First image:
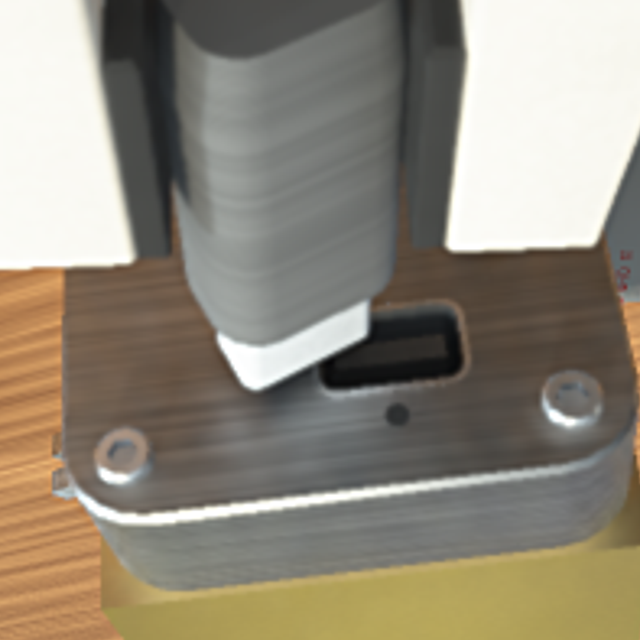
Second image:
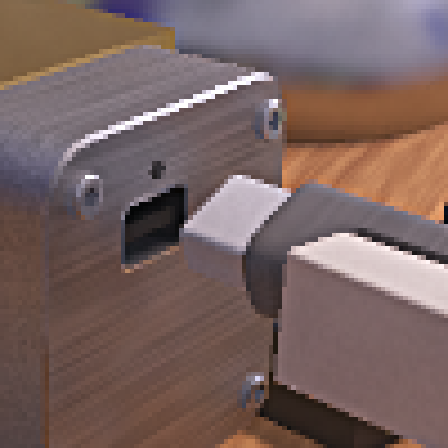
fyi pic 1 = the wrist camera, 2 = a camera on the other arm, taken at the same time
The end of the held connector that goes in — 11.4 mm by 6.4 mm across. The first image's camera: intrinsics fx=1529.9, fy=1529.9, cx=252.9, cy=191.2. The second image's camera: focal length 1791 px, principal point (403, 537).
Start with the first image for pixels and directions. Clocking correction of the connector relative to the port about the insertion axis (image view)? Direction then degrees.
CW 24 deg
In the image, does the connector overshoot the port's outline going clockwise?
No.
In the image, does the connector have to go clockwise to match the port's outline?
Yes.
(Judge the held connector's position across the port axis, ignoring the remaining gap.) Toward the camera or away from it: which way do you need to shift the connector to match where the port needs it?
Toward
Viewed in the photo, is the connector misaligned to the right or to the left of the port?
Left
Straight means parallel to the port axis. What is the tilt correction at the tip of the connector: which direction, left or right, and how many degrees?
Right, 7°
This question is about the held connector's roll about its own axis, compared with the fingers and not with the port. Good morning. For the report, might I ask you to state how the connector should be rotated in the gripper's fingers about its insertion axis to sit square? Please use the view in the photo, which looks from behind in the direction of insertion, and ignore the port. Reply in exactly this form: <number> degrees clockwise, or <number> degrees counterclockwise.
27 degrees clockwise
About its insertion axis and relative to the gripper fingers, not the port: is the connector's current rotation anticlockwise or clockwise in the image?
anticlockwise
